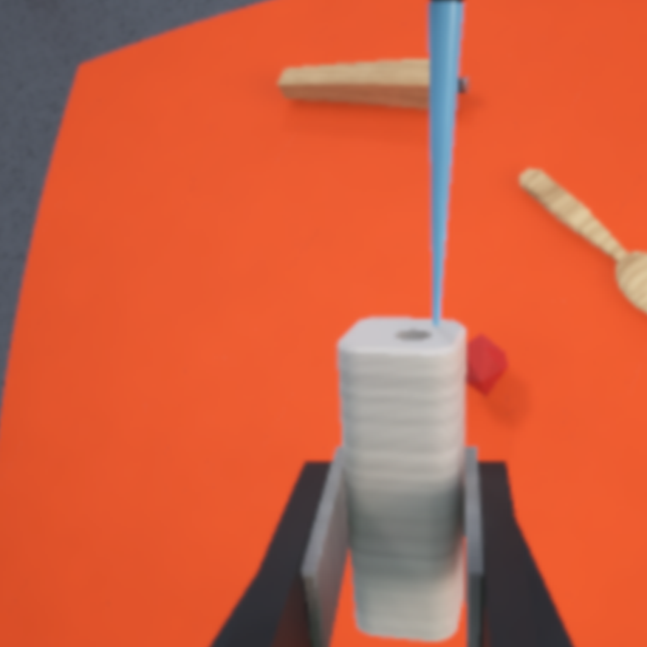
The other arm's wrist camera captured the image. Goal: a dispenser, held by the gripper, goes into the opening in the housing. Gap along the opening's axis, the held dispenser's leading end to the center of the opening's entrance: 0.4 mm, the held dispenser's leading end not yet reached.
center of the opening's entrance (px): [412, 335]
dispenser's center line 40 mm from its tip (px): [443, 68]
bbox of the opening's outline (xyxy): [393, 329, 432, 340]
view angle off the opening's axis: 73°
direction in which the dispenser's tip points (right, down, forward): [-0.04, 0.90, 0.44]
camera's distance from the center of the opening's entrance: 11.7 cm
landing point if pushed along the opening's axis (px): [436, 327]
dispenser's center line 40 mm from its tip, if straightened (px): [436, 69]
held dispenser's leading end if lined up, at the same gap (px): [412, 332]

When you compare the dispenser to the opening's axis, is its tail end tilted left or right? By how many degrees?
right, 1°

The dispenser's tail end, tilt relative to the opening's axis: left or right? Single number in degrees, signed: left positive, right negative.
-1

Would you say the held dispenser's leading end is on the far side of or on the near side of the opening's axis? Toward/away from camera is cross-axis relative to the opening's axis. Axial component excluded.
far side

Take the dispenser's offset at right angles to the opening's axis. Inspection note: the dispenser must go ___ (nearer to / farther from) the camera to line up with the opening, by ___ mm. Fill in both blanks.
Nearer to, 4 mm

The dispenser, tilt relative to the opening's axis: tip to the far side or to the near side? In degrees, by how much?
far side, 2°
